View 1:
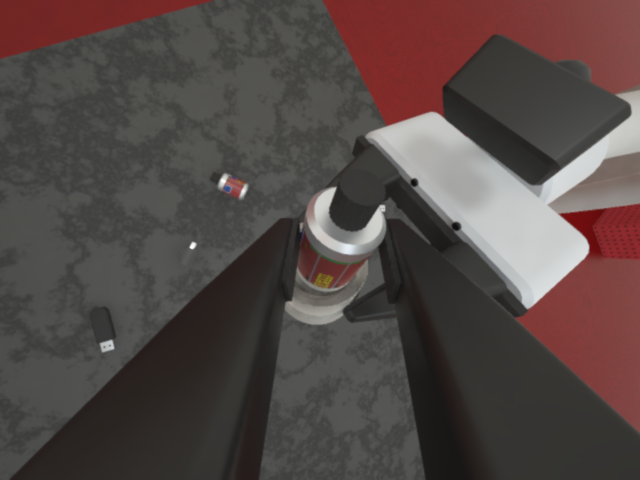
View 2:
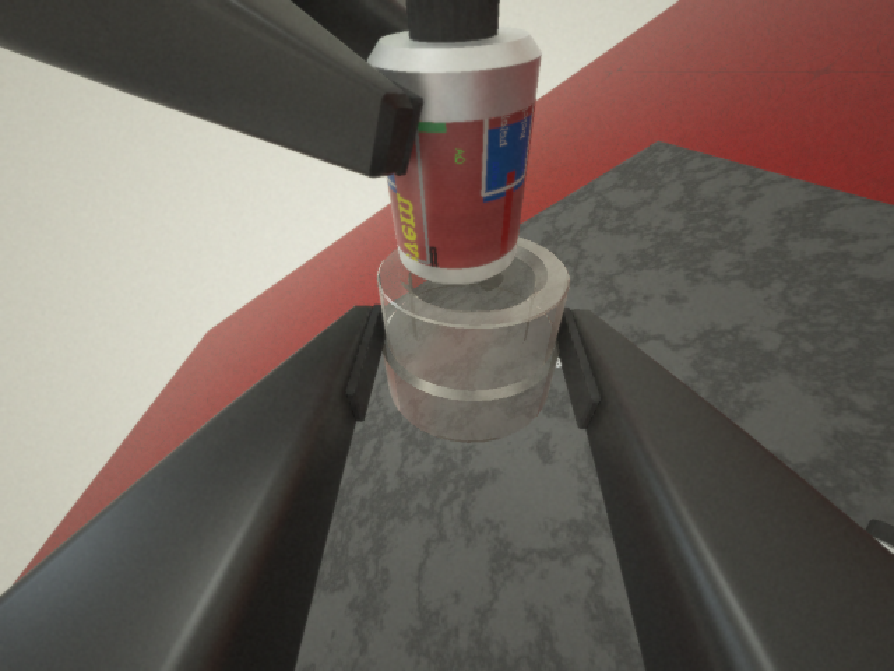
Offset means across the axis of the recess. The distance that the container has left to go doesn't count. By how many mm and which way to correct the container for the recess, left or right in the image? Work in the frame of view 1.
1.5 mm left
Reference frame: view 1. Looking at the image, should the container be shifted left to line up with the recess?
Yes
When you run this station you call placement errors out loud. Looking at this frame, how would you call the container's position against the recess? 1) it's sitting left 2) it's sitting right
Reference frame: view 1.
2
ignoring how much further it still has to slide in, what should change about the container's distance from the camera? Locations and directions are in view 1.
make it farther
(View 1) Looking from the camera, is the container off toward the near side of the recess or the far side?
Near side
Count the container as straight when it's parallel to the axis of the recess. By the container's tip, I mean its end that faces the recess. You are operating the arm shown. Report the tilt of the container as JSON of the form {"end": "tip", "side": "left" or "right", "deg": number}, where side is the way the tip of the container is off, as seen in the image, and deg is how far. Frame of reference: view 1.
{"end": "tip", "side": "left", "deg": 6}
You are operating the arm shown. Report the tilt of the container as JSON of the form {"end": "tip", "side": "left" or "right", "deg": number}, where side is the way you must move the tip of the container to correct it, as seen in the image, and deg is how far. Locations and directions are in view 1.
{"end": "tip", "side": "right", "deg": 6}
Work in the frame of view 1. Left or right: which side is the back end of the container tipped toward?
Right
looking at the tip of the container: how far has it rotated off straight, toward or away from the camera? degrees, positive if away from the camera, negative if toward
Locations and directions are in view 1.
-4°
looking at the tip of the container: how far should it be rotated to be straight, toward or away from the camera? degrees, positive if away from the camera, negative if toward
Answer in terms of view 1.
+4°
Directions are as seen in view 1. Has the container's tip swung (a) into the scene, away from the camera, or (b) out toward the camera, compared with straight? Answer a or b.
b
